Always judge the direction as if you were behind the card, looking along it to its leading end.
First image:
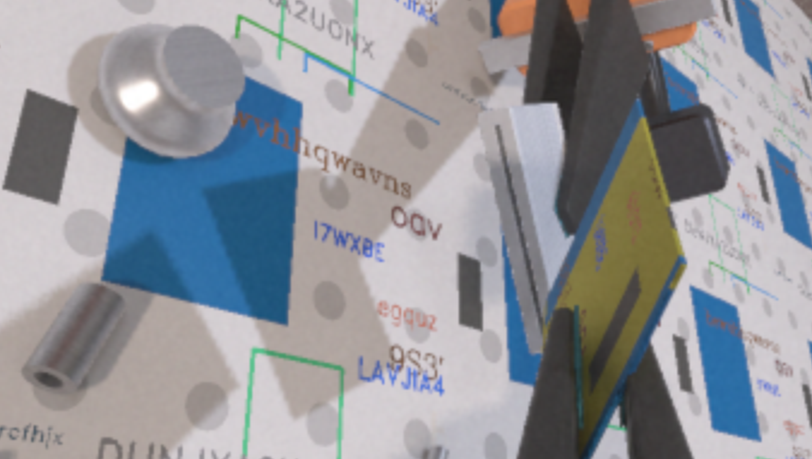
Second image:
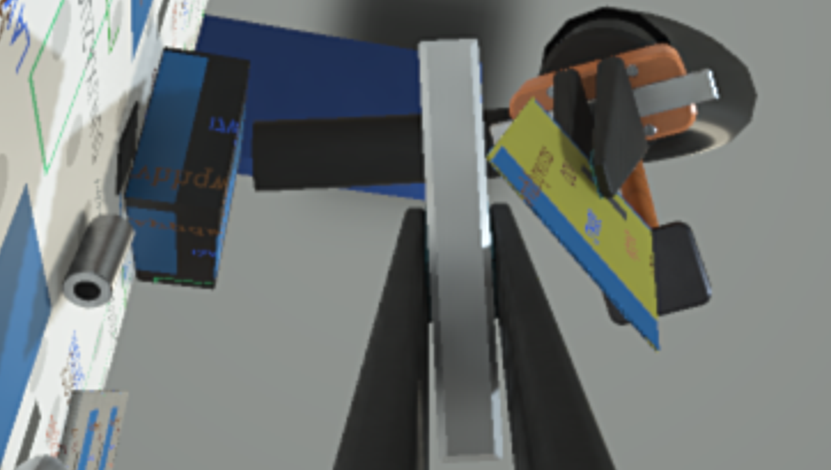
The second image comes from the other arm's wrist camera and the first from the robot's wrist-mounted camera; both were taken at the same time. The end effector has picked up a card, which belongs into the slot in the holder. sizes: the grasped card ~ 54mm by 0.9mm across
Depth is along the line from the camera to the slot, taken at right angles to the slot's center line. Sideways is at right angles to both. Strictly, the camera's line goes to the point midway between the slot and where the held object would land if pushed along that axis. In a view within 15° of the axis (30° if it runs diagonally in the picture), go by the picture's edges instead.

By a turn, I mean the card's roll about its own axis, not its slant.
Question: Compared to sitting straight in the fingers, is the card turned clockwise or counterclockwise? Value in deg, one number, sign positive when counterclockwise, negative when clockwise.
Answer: -25.7

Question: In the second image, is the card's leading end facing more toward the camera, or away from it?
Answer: toward
